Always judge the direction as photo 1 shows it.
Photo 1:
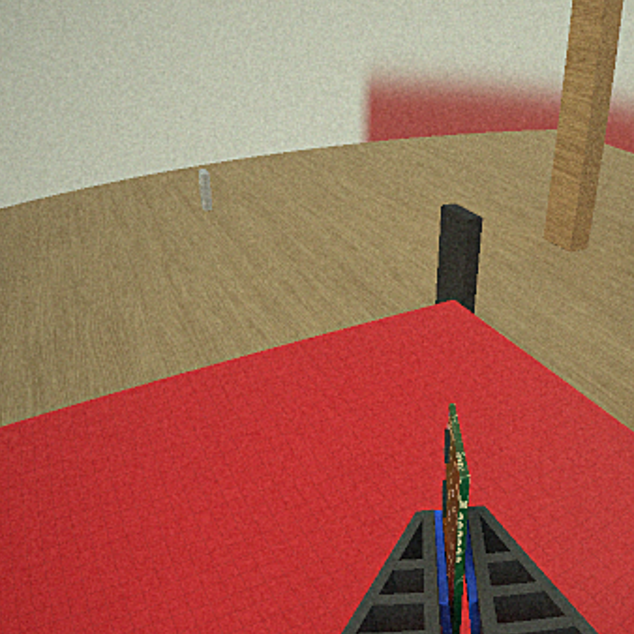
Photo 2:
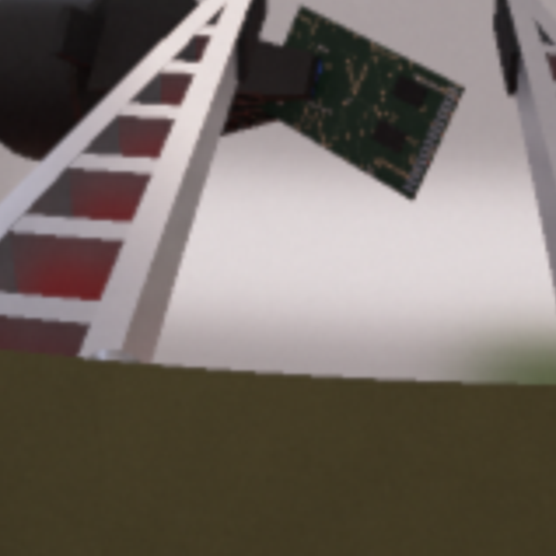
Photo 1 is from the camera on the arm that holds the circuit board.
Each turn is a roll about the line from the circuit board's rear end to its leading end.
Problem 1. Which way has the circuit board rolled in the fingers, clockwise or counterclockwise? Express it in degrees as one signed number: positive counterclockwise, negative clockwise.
-7.3
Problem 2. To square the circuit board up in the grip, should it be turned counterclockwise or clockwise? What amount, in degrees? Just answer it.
7.3° counterclockwise
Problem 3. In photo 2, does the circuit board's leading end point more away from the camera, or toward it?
toward
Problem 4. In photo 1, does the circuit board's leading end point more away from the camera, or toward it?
away
